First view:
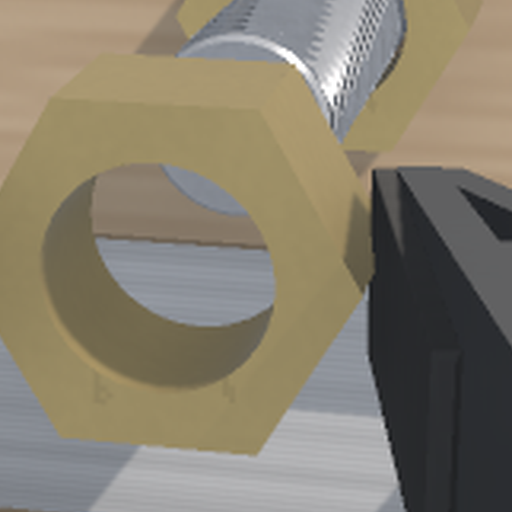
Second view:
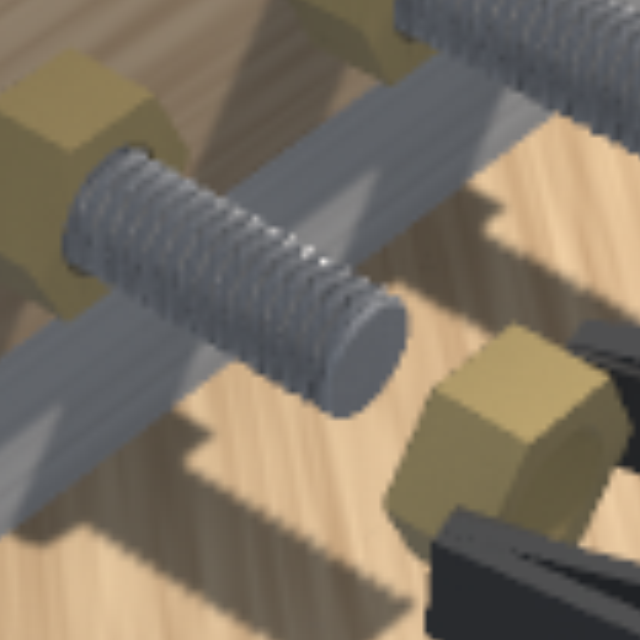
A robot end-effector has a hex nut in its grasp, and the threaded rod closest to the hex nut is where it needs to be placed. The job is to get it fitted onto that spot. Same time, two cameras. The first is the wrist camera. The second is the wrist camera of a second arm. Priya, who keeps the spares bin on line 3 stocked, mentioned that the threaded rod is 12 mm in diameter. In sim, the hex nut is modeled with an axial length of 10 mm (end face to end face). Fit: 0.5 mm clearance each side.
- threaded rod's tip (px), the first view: (237, 128)
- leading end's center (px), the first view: (199, 220)
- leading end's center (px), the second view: (460, 439)
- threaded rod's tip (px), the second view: (370, 360)
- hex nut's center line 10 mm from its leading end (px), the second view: (554, 494)
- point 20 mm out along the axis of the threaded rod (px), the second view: (557, 468)
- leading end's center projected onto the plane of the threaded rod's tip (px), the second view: (367, 385)
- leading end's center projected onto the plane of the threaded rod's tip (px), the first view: (235, 171)
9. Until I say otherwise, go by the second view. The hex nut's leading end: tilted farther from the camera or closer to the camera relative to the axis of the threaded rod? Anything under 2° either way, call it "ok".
ok
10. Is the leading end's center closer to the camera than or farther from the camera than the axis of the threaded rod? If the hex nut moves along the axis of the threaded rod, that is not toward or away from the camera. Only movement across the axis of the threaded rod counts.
farther
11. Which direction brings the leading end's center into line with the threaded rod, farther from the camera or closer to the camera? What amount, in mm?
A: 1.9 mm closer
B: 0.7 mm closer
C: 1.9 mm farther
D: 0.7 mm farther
A
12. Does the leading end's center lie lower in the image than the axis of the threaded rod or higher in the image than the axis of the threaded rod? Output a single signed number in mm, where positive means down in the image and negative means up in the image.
1.9
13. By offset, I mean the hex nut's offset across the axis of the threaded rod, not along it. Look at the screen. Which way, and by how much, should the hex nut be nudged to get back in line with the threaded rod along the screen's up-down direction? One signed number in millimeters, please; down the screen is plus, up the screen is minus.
-1.9 mm
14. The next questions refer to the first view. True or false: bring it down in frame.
False
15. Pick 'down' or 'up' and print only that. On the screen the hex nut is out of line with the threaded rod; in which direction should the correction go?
up
